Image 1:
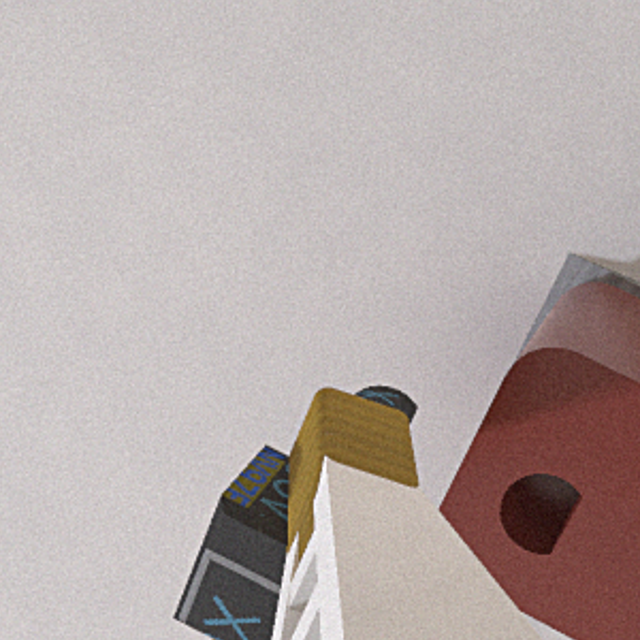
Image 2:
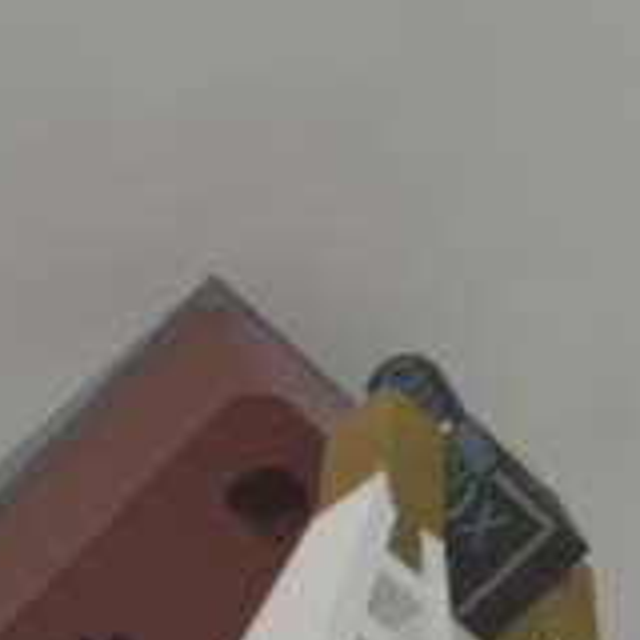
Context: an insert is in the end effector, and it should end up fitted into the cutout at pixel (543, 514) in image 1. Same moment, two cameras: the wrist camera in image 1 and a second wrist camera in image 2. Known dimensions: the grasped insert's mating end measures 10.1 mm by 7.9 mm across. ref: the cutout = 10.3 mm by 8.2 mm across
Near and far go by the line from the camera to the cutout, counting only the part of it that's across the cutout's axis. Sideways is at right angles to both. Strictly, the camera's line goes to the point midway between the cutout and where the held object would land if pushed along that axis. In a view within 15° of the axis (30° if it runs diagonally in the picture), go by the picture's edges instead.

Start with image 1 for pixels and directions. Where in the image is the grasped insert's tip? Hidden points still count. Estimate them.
[383, 424]
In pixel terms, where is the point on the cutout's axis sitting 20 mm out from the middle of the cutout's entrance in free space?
[510, 587]
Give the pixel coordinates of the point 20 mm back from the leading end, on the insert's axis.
[337, 492]
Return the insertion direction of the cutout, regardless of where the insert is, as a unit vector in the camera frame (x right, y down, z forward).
[0.34, -0.36, 0.87]
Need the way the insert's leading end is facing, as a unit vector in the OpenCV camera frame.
[0.30, -0.40, 0.87]
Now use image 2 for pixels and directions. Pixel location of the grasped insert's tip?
[405, 393]
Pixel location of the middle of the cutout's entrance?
[266, 507]
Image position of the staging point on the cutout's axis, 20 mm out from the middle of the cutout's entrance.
[297, 580]
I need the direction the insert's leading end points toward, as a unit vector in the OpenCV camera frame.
[-0.22, -0.39, 0.89]
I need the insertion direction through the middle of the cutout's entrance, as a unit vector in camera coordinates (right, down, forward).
[-0.27, -0.36, 0.89]
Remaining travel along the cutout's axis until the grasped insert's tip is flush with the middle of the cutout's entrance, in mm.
1.7 mm
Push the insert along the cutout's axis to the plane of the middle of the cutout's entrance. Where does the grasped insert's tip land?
[402, 388]
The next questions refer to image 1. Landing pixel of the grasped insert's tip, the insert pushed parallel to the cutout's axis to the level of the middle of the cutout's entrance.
[387, 420]
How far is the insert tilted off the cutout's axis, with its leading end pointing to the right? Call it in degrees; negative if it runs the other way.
-2
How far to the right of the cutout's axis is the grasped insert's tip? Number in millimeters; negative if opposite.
-19.2
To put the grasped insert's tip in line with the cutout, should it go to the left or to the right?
Right
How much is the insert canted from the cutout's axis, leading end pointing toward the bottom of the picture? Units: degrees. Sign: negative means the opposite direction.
-2
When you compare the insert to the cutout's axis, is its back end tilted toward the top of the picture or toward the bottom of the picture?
Down
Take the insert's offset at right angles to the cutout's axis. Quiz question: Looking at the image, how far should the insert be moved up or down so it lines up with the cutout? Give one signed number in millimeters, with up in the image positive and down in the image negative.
-9.5 mm
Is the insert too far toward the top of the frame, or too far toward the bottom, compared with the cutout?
Too far toward the top
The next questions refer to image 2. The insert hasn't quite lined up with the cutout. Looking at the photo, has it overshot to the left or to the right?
It has overshot to the right.
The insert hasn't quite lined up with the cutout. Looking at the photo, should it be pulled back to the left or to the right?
It should be pulled back to the left.
